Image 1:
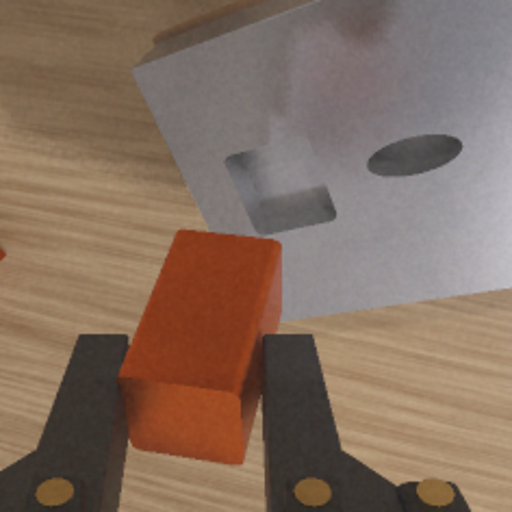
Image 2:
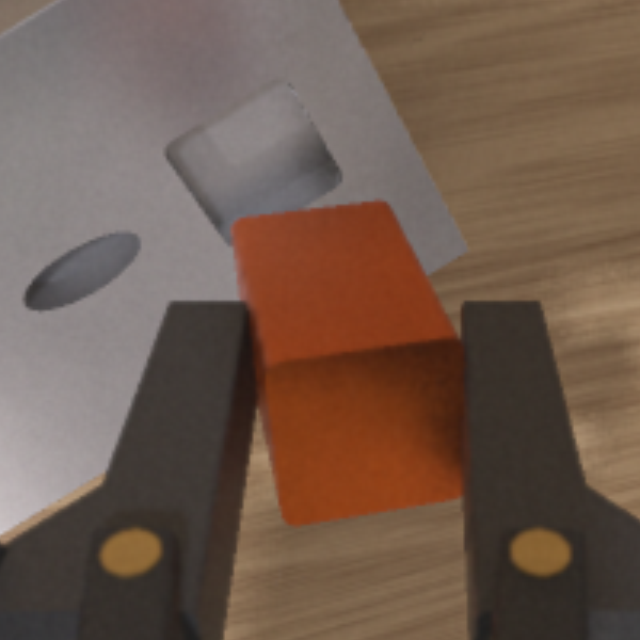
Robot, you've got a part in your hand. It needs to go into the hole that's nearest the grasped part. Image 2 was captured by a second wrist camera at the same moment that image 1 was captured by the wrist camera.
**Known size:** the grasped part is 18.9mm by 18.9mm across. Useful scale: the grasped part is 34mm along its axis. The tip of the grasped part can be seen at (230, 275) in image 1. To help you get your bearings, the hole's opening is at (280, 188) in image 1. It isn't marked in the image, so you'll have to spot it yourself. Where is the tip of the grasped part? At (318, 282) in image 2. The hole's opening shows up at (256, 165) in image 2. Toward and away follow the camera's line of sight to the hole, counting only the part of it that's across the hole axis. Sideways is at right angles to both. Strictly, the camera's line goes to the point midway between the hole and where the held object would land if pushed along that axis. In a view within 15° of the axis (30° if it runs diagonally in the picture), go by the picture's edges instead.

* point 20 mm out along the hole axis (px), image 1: (250, 241)
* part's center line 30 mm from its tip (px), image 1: (188, 404)
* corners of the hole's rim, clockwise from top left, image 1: (221, 157), (306, 134), (339, 219), (257, 237)
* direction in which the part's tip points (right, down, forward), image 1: [0.22, -0.76, 0.61]
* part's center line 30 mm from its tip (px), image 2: (363, 413)
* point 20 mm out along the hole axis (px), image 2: (294, 235)
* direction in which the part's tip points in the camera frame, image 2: [-0.22, -0.50, 0.84]
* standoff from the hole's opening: 31 mm
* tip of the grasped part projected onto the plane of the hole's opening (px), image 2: (255, 165)
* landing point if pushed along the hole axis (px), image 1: (281, 188)
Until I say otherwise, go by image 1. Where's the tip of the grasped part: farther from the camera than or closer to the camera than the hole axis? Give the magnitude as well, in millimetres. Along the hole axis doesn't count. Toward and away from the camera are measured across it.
0 mm
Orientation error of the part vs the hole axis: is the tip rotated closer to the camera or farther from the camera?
closer
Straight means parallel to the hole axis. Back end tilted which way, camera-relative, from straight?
Away from the camera.
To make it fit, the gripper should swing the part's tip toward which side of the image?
Right
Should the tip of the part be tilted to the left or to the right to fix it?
The tip should be tilted to the right.
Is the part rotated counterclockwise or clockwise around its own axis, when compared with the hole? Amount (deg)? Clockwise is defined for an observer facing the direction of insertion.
clockwise, 24 degrees
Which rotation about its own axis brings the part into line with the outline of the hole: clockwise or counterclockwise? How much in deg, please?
counterclockwise, 24 degrees
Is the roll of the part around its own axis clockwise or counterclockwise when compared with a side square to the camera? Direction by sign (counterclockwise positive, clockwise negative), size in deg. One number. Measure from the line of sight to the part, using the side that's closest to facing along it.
16
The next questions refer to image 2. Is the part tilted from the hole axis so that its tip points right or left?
right
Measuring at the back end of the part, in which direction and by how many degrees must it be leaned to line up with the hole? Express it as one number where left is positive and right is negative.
-4°
